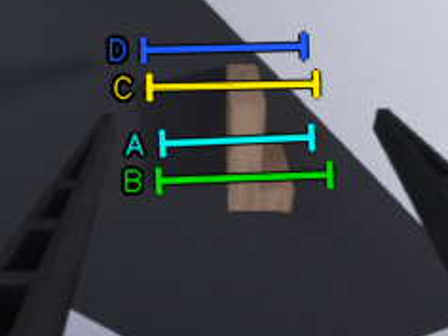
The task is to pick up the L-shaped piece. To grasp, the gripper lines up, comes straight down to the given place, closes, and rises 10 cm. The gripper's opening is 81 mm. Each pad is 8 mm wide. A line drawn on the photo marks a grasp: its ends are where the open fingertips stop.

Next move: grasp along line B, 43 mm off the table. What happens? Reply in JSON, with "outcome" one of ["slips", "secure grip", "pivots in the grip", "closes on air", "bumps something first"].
{"outcome": "closes on air"}
